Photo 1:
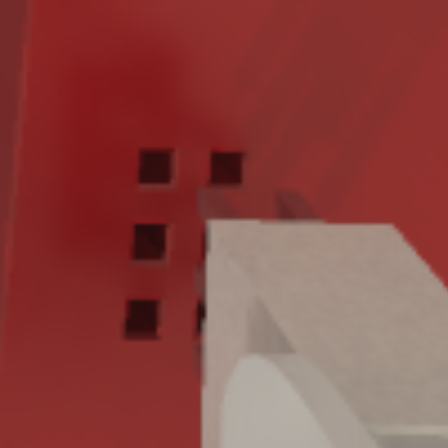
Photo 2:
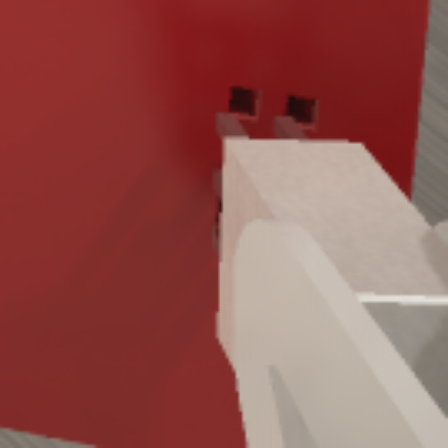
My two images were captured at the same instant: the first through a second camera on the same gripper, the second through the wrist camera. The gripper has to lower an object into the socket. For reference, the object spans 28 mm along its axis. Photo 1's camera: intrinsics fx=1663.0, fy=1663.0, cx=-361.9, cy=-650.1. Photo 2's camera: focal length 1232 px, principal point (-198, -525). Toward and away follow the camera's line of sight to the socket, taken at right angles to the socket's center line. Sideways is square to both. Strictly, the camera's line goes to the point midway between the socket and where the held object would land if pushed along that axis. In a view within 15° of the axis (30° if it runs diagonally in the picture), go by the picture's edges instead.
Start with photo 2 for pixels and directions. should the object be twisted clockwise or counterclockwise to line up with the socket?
clockwise
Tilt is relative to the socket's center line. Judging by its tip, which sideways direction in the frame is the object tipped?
Left
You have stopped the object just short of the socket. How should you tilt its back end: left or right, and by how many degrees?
Left, 8°
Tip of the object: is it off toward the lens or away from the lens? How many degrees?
Toward the lens, 4°
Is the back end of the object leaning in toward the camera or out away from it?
away
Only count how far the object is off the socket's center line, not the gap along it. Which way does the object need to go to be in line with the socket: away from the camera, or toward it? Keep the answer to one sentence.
It needs to go away from the camera.
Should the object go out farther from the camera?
Yes
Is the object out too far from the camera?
No
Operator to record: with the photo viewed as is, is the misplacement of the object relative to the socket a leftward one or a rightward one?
Leftward
